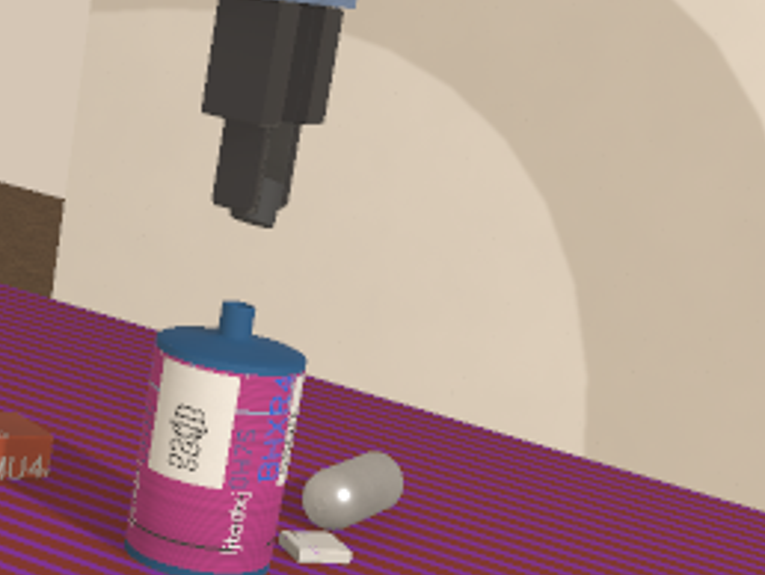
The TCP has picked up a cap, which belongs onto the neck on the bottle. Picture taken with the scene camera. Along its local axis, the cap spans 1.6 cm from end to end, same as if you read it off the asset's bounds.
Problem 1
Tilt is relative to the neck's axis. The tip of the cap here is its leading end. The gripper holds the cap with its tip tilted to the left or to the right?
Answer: The tip is tilted to the left.

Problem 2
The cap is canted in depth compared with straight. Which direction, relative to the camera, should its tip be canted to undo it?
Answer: Away from the camera

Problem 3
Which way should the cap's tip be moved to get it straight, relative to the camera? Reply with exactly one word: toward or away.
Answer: away

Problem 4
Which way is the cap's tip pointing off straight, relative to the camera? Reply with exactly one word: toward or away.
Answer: toward
